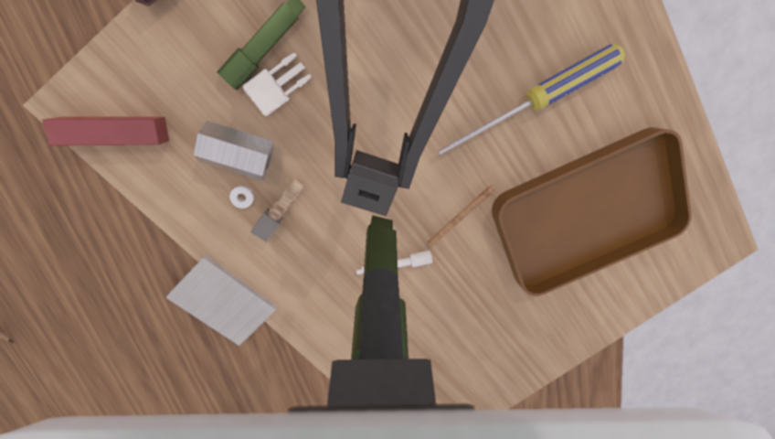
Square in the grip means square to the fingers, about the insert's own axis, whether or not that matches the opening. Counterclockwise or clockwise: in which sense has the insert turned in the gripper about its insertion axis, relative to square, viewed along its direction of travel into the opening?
Clockwise

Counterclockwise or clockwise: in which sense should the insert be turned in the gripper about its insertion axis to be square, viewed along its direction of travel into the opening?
Counterclockwise

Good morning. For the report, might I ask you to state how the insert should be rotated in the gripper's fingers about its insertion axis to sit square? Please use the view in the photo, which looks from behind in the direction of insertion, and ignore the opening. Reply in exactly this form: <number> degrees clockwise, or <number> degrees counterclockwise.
17 degrees counterclockwise

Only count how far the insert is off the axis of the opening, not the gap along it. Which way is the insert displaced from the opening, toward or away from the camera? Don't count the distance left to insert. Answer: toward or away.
away

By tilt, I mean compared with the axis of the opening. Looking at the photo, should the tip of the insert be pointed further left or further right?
It should be pointed further right.

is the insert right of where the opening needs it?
yes

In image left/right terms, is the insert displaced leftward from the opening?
No
